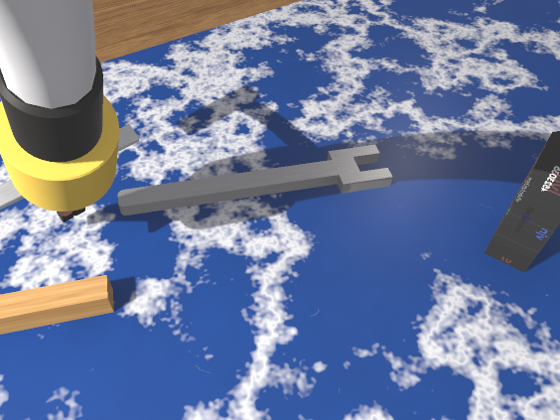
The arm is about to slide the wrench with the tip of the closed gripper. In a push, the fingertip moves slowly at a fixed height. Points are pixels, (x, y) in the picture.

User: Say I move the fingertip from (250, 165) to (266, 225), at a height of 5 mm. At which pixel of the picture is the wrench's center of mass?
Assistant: (267, 181)

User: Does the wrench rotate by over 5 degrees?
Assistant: Yes.
